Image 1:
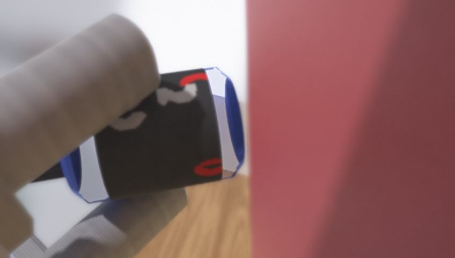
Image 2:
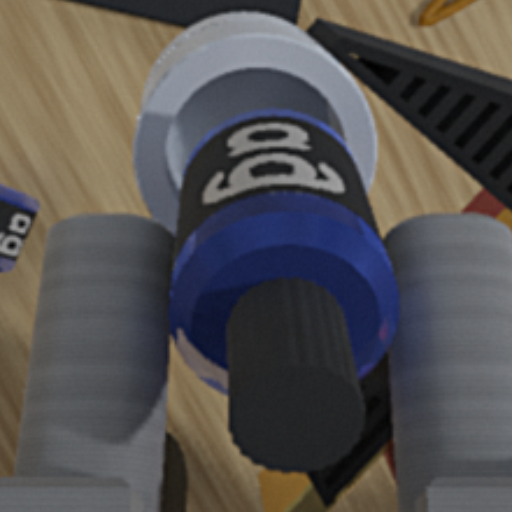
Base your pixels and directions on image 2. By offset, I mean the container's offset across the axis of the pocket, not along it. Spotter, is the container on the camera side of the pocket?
No

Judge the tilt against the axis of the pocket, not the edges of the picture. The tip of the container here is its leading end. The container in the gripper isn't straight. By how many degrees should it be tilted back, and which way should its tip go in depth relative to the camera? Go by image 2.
6.6°, tip away from the camera

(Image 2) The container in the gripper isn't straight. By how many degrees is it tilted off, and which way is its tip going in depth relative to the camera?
6.6°, tip toward the camera

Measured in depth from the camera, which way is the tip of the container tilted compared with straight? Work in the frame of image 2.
Toward the camera

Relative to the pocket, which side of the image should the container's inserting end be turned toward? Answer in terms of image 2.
Left

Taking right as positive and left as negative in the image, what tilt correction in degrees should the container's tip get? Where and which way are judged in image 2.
-4.8°
